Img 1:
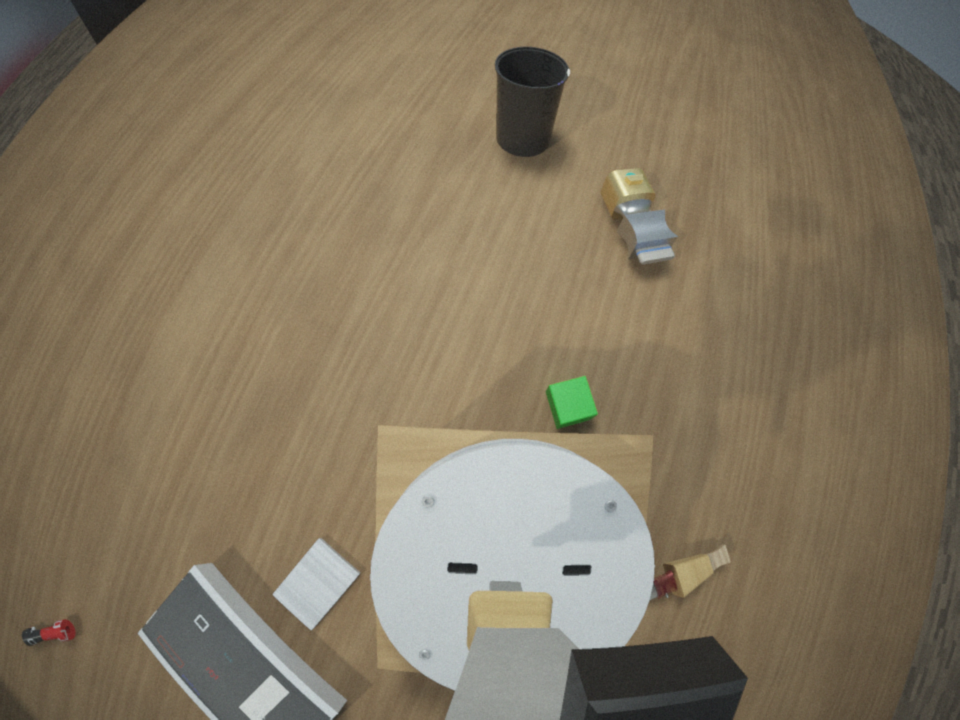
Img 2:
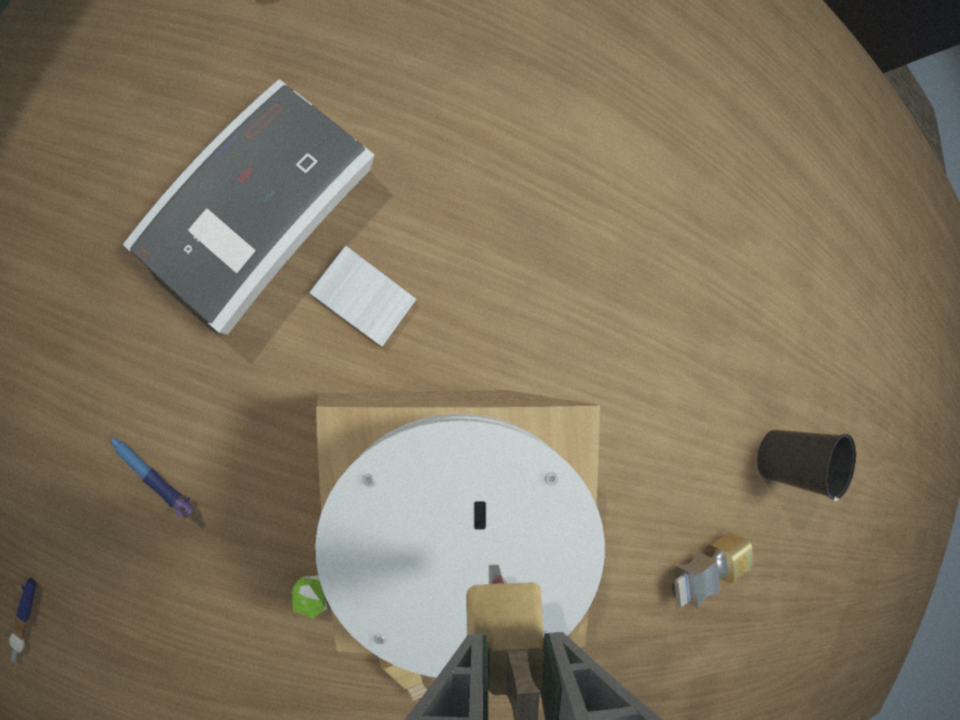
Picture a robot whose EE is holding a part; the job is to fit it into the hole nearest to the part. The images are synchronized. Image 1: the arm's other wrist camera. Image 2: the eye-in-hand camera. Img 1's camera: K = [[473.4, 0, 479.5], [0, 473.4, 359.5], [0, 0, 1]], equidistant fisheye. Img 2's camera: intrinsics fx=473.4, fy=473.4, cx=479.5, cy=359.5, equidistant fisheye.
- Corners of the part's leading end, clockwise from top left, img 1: (490, 580), (520, 581), (519, 590), (489, 589)
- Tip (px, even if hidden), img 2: (493, 577)
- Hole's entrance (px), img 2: (479, 515)
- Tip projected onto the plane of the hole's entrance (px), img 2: (488, 551)
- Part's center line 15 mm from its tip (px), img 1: (507, 605)
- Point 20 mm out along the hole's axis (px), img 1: (460, 590)
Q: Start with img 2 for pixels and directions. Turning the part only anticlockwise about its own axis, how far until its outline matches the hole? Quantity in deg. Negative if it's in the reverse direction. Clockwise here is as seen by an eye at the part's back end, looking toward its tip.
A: 0.0
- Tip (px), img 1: (505, 585)
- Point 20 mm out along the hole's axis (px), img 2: (483, 536)
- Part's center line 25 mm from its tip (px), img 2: (502, 616)
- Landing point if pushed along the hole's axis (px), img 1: (501, 562)
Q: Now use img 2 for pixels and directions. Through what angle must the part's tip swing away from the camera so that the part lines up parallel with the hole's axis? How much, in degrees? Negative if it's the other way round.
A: -0.8
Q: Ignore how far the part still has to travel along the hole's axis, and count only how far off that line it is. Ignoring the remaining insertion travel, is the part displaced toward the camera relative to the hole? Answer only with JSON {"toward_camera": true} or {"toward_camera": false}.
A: {"toward_camera": false}
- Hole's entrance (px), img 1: (462, 568)
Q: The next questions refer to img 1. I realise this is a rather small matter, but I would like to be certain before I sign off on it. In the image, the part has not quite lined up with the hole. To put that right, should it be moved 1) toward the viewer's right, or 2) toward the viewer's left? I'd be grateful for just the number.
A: 2
